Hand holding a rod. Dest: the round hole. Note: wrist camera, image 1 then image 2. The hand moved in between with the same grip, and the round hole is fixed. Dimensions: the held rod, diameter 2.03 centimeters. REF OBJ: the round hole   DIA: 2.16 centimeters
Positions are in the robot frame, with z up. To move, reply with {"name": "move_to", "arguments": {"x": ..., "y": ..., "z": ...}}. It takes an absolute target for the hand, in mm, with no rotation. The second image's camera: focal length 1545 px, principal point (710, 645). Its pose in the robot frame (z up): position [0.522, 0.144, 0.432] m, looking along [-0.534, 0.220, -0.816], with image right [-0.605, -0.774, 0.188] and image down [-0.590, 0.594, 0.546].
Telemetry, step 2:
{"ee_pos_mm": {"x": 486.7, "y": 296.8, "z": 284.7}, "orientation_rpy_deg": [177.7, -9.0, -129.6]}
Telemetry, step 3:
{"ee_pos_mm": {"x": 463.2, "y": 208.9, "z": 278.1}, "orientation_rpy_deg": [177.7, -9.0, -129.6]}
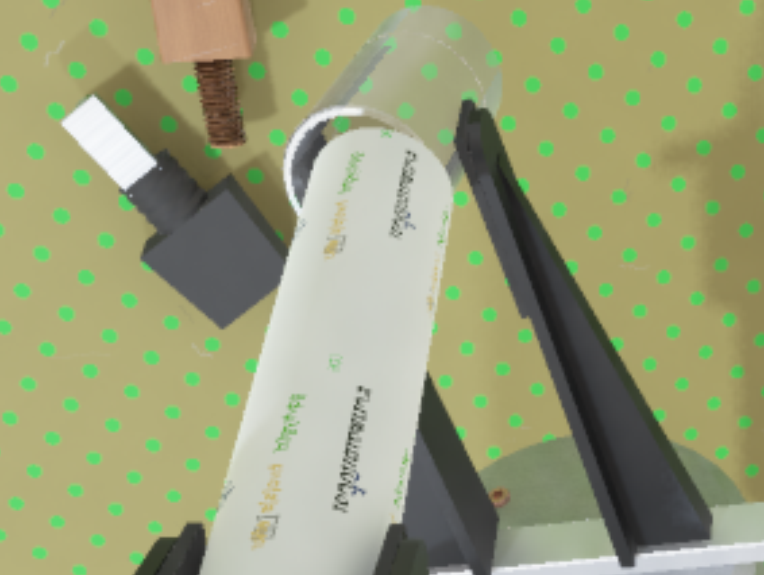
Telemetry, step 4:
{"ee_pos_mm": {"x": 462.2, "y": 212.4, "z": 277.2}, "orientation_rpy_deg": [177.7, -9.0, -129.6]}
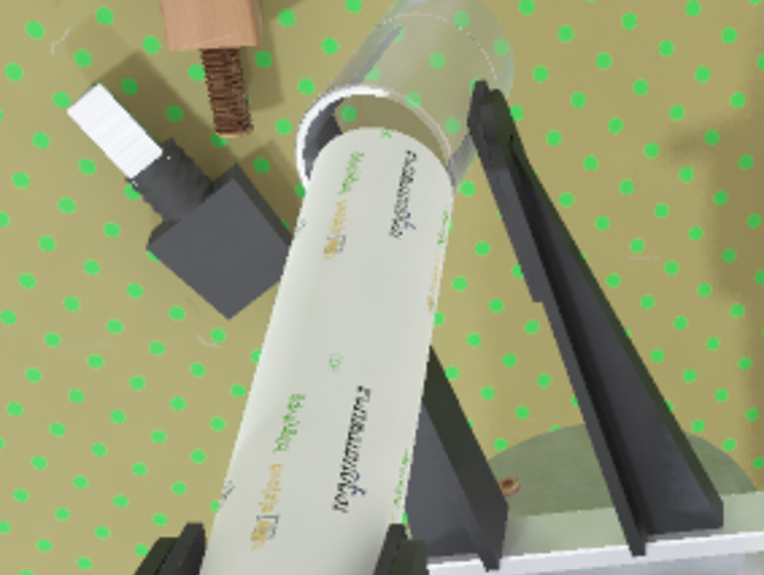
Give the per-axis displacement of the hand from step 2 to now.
{"x": -24.5, "y": -84.4, "z": -7.5}
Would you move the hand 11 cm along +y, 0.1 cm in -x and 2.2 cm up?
{"name": "move_to", "arguments": {"x": 461.2, "y": 322.4, "z": 299.2}}
